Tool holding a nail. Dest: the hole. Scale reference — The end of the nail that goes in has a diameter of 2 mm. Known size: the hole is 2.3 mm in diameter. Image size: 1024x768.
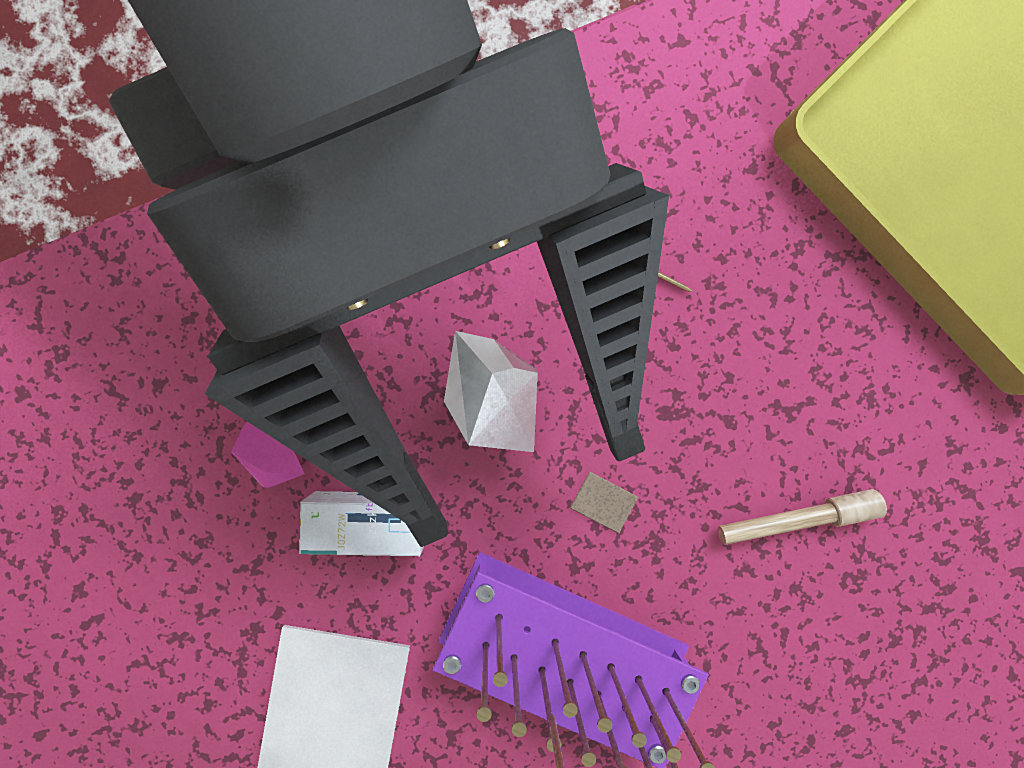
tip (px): (550, 712)
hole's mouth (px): (527, 630)
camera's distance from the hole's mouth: 23.0 cm
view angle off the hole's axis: 25°
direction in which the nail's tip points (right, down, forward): [-0.04, -0.03, 1.00]
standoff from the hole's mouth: 50.5 mm
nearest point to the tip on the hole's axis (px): (537, 713)
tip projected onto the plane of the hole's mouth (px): (536, 629)
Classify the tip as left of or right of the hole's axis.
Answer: right
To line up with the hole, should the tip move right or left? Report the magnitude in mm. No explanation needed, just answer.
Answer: 3.6 mm left
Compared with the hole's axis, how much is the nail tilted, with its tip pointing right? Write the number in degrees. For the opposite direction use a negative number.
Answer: 0
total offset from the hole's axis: 3.6 mm
